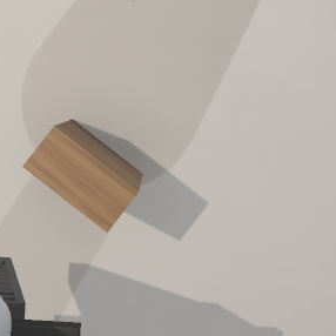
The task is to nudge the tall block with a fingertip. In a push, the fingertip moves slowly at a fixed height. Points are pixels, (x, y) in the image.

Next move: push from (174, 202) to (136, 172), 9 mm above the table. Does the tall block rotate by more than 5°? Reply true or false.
true
